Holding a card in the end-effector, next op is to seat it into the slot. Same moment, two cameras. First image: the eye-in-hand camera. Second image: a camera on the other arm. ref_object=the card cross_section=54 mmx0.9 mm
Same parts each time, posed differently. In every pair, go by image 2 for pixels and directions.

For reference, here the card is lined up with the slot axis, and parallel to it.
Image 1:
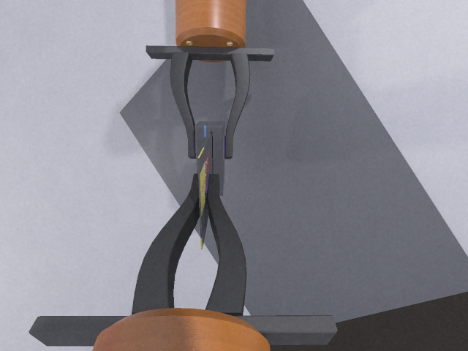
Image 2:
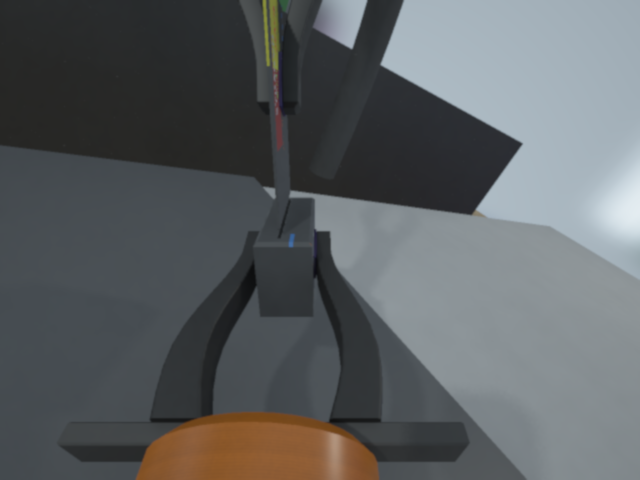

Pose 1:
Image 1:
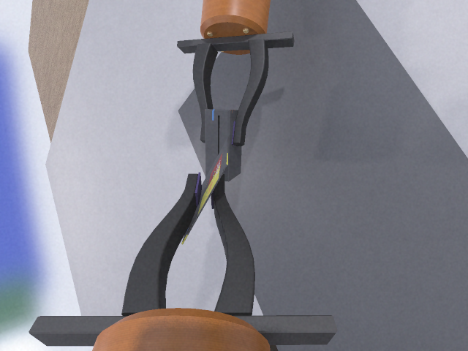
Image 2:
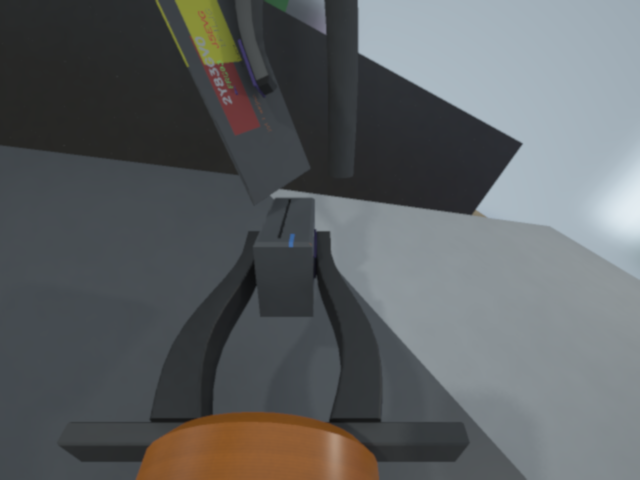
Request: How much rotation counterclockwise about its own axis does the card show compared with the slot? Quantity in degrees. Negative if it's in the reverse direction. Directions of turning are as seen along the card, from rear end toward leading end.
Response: -28
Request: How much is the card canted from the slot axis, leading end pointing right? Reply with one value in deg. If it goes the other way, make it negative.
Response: 21
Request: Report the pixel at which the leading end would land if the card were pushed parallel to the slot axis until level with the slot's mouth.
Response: (286, 206)

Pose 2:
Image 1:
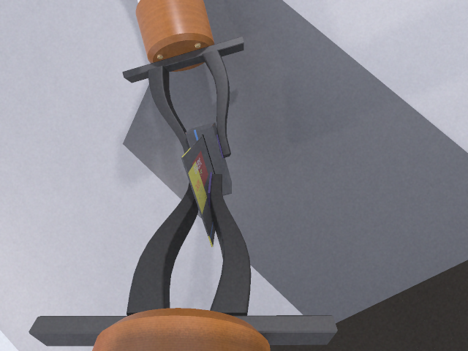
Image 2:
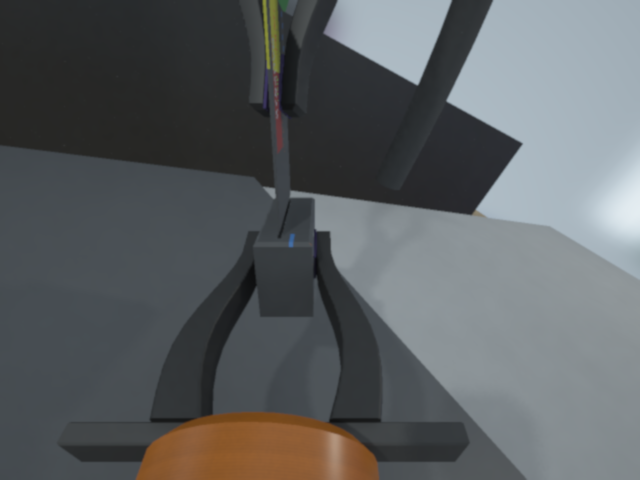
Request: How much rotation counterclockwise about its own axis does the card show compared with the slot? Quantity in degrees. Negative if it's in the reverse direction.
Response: 0
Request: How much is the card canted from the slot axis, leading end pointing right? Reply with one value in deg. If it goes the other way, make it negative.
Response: 0
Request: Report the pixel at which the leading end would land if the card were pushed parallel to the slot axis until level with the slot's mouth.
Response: (285, 215)

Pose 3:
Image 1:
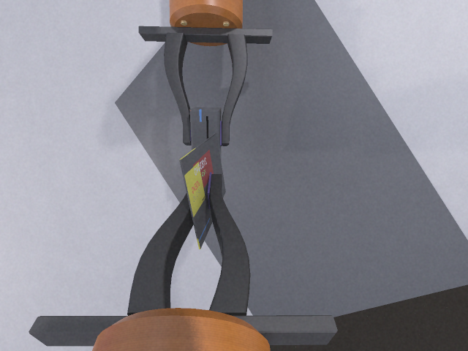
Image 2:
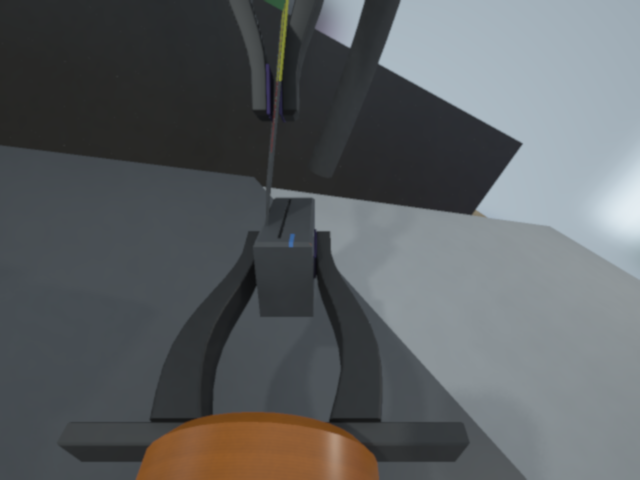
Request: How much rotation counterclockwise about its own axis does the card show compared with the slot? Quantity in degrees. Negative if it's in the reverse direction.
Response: 9
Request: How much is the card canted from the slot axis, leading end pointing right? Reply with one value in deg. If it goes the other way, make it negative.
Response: -9
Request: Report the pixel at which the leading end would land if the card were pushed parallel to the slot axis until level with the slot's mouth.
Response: (266, 207)

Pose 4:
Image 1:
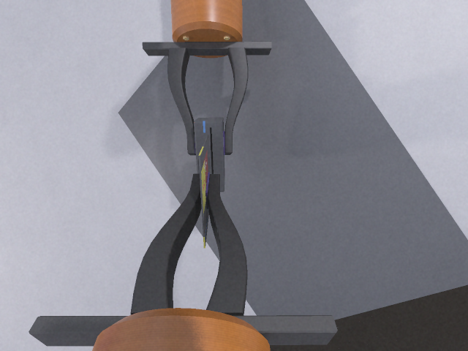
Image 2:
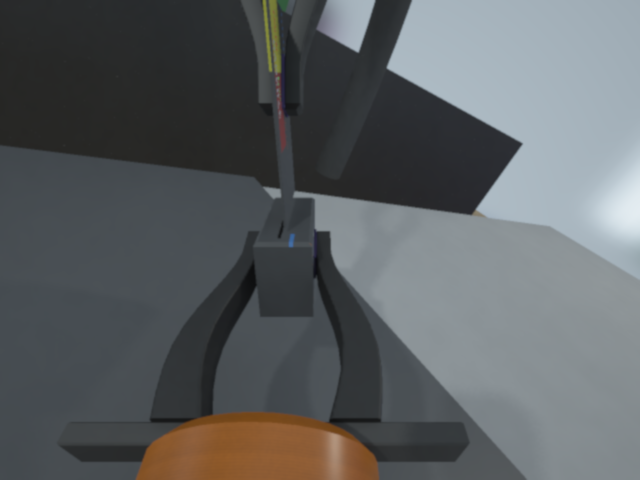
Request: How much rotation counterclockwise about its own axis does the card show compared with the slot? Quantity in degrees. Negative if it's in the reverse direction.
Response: 0
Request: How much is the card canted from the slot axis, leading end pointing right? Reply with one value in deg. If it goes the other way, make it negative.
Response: 2
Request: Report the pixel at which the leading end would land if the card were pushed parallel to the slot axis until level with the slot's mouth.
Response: (290, 212)
